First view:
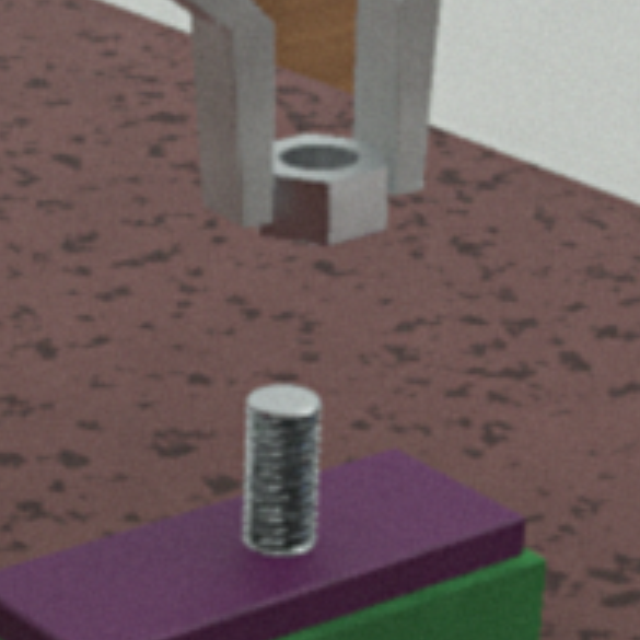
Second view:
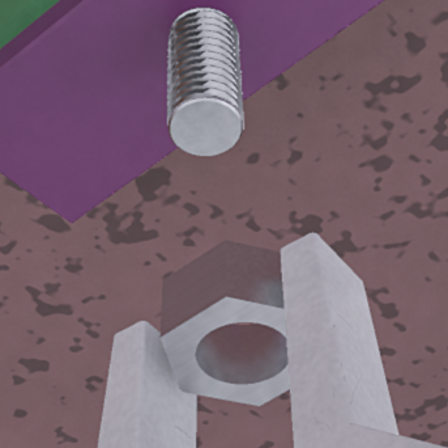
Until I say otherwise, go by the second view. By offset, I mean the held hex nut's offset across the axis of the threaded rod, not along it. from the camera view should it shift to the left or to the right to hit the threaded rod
to the left
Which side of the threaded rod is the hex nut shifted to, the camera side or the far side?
The far side, 3 mm.
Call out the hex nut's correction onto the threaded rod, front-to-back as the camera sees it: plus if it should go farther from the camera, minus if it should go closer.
-3 mm
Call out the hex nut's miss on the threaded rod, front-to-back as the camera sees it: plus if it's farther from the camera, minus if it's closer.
+3 mm
